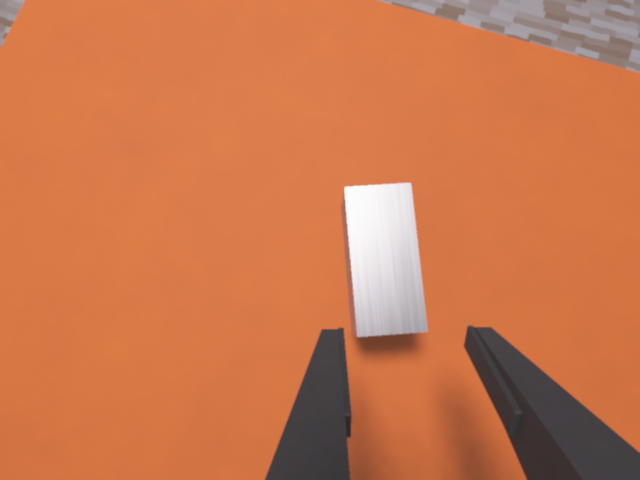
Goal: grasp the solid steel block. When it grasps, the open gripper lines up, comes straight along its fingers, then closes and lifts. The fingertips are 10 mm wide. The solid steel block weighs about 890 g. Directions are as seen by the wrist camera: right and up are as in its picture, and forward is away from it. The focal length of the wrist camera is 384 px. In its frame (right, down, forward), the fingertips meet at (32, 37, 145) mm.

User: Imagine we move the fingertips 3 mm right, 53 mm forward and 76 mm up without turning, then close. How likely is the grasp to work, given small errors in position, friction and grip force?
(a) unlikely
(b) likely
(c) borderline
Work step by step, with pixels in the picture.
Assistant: Open fingertips: (343, 164) and (432, 163)
Their height above the table: 48 mm
Way in: clear.
Between the pads: nothing. They close 7 mm to the side of it.
Answer: a
